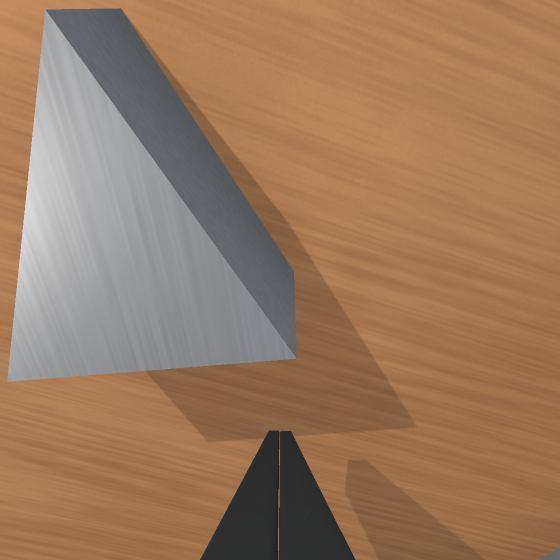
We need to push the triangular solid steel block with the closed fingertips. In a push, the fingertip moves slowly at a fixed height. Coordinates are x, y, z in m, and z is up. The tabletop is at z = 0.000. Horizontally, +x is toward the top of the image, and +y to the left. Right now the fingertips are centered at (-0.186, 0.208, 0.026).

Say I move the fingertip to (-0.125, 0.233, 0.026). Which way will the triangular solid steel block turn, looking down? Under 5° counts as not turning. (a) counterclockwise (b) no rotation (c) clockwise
a

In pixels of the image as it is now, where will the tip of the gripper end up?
(168, 257)

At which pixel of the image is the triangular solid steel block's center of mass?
(147, 235)
